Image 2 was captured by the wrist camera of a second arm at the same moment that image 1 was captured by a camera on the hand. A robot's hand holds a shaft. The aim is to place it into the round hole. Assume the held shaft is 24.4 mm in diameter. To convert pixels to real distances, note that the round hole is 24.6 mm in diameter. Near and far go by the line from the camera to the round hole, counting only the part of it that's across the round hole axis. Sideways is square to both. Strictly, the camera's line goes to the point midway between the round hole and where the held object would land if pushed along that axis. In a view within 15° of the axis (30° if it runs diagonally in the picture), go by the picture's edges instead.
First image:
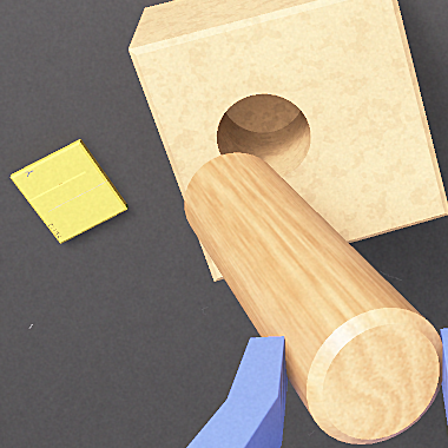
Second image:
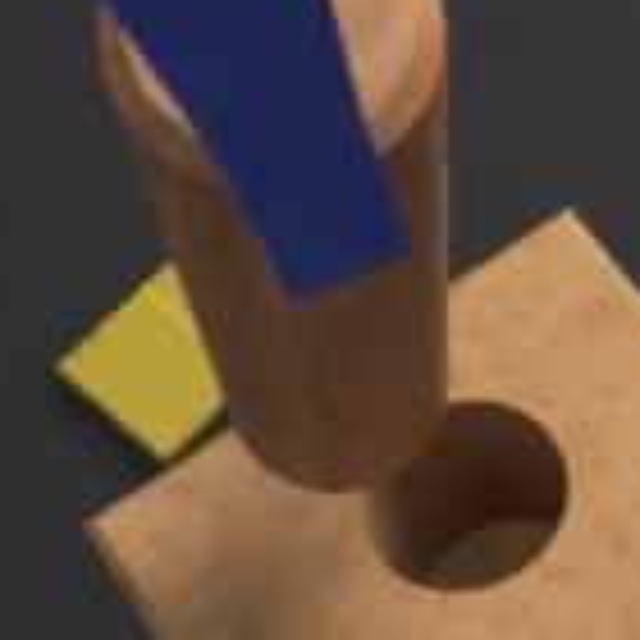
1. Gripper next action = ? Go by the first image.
Swing the shaft's tail end 14.3° left and 6.6° to the far side, pivoting on its tip. Shift the shaft 8 mm right and 9 mm to the near side. Then slide it straight in.
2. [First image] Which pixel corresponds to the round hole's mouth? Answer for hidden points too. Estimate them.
(264, 137)
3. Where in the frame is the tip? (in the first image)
(232, 197)
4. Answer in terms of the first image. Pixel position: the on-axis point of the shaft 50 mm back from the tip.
(289, 268)
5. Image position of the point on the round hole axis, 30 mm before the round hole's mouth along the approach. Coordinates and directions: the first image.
(265, 182)
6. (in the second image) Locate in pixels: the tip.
(339, 389)
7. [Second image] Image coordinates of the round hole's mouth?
(464, 493)
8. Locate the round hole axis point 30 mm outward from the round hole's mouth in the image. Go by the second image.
(414, 379)
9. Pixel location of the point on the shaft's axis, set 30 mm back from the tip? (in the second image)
(325, 312)
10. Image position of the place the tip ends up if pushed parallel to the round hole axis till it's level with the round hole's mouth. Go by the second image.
(375, 461)
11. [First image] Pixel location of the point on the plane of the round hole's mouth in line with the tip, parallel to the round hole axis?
(233, 168)
